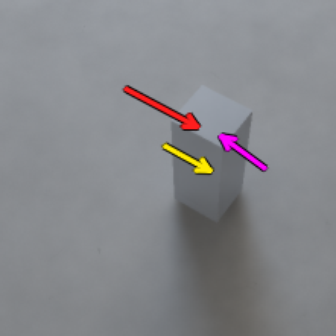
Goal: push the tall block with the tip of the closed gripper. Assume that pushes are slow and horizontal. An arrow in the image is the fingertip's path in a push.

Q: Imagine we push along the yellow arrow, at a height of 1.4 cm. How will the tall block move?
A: It slides, and turns clockwise by about 40° (seen from above).
